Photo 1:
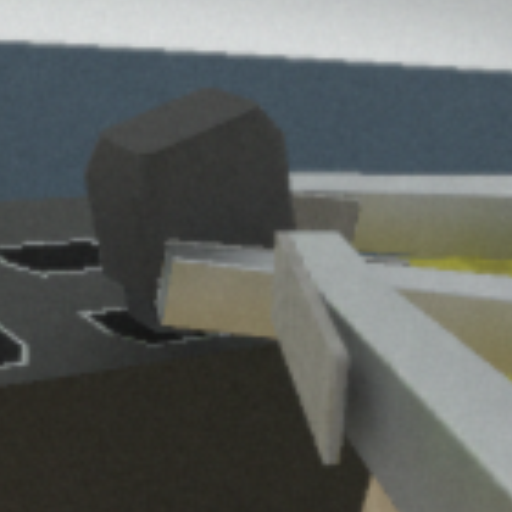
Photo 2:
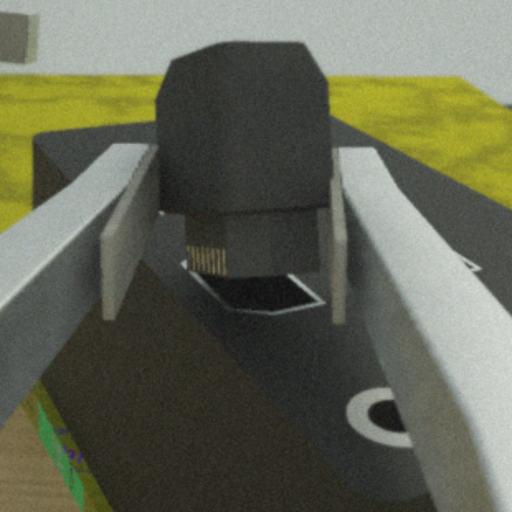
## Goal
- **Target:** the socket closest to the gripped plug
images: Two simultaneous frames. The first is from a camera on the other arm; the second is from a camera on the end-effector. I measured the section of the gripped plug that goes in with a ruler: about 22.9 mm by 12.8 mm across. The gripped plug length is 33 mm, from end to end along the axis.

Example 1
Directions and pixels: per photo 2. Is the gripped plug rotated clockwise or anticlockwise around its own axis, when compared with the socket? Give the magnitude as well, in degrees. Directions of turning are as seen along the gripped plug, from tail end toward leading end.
clockwise, 3°
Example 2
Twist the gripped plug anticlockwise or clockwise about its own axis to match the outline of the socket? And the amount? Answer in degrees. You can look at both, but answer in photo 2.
anticlockwise, 3°
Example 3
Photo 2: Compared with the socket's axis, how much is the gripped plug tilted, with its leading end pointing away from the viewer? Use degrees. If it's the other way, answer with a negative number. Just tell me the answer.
-20
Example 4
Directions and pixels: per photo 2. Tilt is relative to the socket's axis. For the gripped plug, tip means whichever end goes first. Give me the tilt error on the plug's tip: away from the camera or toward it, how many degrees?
Toward the camera, 20°
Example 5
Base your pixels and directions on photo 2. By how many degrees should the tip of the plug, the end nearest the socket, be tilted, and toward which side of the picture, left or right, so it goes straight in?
6° to the left
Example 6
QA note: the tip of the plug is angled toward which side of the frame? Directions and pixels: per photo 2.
Right
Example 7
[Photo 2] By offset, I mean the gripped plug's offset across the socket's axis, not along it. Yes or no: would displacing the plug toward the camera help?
No
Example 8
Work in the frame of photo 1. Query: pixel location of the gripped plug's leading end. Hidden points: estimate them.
[207, 301]
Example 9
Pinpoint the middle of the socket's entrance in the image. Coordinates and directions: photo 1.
[163, 322]
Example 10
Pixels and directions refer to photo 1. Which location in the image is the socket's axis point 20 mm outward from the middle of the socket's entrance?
[185, 208]
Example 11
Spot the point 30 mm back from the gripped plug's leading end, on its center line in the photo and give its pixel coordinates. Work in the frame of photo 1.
[181, 136]
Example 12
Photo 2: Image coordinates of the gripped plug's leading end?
[246, 270]
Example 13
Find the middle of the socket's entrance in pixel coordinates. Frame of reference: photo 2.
[245, 277]
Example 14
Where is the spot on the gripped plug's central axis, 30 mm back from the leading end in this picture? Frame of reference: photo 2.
[236, 71]
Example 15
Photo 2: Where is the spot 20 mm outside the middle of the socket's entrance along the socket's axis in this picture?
[251, 157]
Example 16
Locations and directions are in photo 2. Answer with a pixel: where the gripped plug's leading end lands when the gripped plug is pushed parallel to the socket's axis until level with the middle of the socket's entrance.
[244, 297]
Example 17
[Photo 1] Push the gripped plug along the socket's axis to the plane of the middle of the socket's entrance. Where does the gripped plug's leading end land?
[202, 326]
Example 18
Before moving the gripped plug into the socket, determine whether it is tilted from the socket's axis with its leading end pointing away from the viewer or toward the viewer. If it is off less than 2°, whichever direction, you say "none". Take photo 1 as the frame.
away
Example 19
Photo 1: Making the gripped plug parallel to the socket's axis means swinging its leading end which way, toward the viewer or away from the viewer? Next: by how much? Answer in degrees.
toward, 12°
